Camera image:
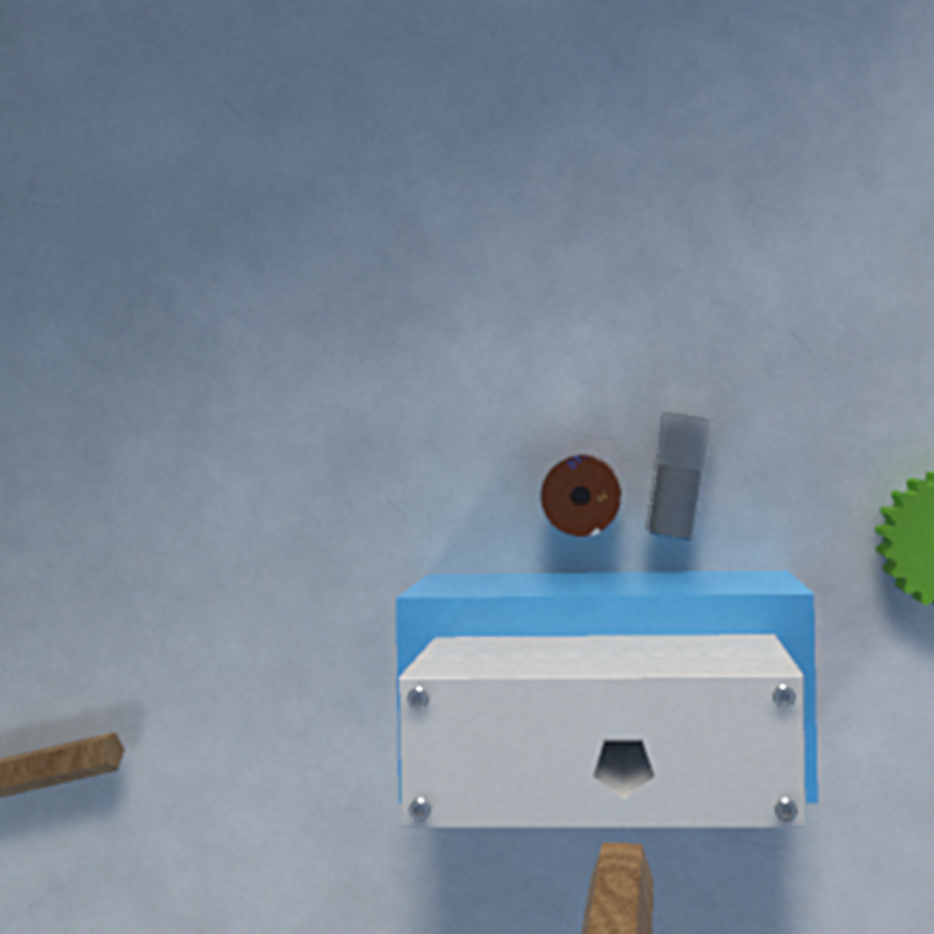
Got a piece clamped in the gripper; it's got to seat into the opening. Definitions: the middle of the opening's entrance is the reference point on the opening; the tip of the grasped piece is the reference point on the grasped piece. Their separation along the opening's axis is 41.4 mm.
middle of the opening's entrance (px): (623, 766)
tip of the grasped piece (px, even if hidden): (622, 869)
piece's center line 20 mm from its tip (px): (617, 913)
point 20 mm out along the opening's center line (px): (623, 795)
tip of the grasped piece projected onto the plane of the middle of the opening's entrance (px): (623, 797)
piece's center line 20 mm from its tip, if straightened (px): (622, 914)
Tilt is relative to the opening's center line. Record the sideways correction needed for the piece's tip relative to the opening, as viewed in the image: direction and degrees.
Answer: Left, 3°
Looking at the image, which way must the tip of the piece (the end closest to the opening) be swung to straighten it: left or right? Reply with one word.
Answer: left
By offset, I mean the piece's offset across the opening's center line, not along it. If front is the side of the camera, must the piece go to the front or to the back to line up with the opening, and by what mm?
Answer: To the front, 9 mm.
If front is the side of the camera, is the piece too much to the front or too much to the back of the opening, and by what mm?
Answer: Too much to the back, 9 mm.
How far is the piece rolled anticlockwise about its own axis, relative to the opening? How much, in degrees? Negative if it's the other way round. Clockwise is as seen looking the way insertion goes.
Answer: -1
